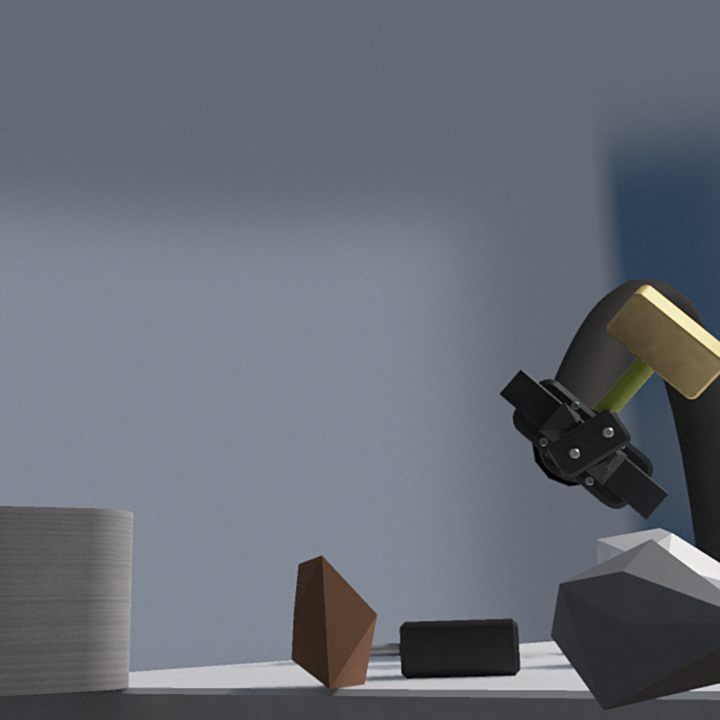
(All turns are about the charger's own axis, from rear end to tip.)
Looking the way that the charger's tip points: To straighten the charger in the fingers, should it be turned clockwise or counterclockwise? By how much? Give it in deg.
clockwise, 16 degrees
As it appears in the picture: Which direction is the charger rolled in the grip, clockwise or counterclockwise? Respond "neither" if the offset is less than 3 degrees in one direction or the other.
clockwise
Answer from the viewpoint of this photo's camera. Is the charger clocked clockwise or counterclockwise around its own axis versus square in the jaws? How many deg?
clockwise, 16 degrees
